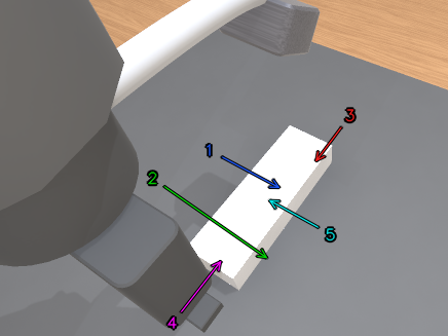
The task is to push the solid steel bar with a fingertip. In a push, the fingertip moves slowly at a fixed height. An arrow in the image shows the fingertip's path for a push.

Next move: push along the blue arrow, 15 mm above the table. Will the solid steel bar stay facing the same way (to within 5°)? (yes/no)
no
